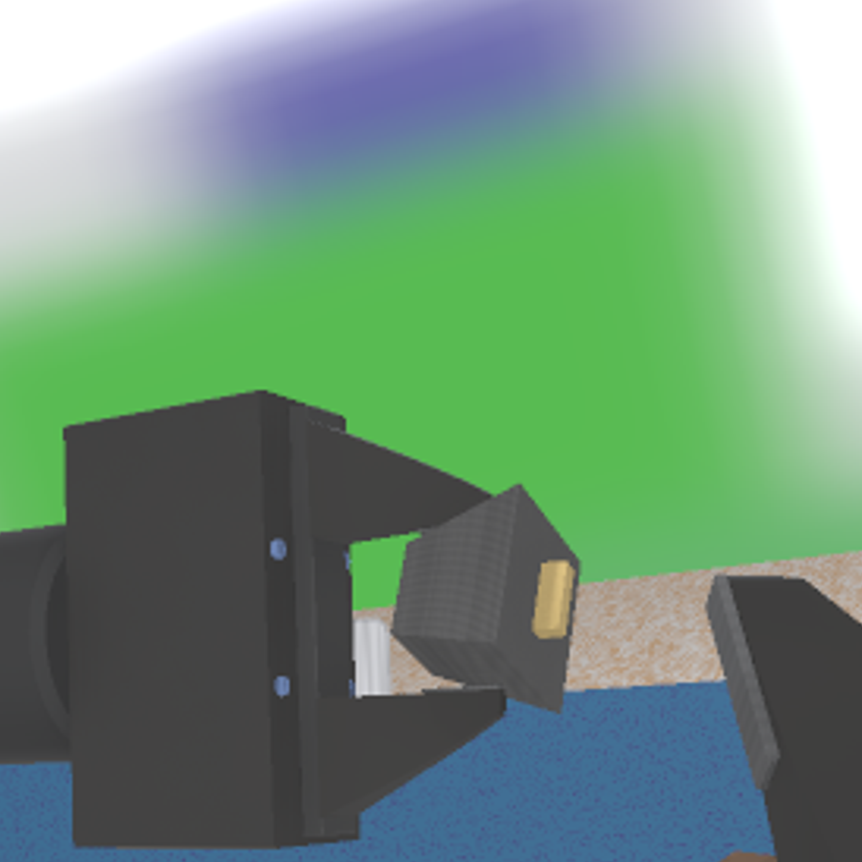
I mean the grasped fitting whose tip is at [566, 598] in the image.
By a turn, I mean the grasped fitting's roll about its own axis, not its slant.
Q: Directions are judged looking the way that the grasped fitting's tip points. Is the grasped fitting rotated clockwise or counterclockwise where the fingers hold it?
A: counterclockwise
